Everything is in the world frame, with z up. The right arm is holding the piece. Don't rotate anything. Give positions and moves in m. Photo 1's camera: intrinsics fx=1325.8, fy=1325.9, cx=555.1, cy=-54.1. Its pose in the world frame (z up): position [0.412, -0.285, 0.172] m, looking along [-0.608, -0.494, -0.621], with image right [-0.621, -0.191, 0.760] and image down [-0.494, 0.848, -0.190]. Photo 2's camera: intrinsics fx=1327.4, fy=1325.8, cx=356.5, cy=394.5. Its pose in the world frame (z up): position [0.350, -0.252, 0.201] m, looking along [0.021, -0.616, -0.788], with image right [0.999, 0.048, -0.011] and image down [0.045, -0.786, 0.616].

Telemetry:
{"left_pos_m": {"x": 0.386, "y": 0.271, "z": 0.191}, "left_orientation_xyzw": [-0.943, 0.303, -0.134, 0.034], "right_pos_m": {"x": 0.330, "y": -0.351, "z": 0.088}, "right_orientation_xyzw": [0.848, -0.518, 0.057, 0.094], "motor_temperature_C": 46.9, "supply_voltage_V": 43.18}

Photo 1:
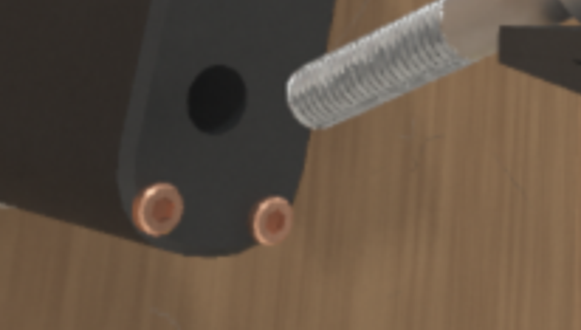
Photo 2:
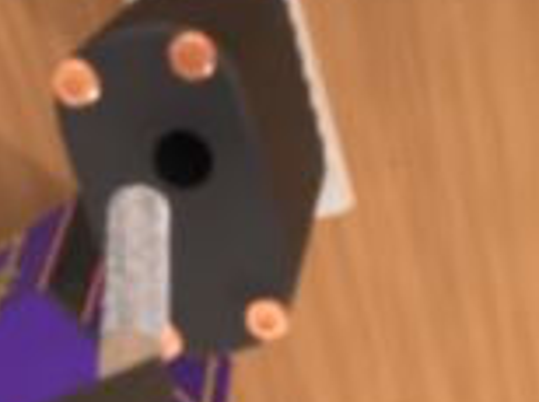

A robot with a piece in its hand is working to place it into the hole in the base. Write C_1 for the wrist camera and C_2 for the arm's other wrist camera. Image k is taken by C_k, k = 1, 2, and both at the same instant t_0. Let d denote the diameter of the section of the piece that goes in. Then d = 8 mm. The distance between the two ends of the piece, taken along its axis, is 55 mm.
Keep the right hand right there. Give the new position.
{"x": 0.330, "y": -0.351, "z": 0.088}
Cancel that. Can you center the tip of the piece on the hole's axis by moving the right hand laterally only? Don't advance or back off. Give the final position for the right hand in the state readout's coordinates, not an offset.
{"x": 0.334, "y": -0.348, "z": 0.088}
